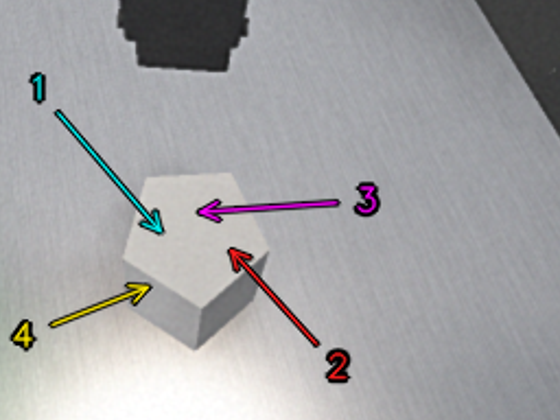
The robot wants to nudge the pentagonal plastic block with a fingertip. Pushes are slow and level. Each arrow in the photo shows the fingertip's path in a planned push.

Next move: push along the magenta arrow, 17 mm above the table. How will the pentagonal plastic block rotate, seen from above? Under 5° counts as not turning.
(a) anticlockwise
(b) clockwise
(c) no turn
a

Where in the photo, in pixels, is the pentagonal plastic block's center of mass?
(191, 259)

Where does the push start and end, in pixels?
From (336, 202) to (200, 212)
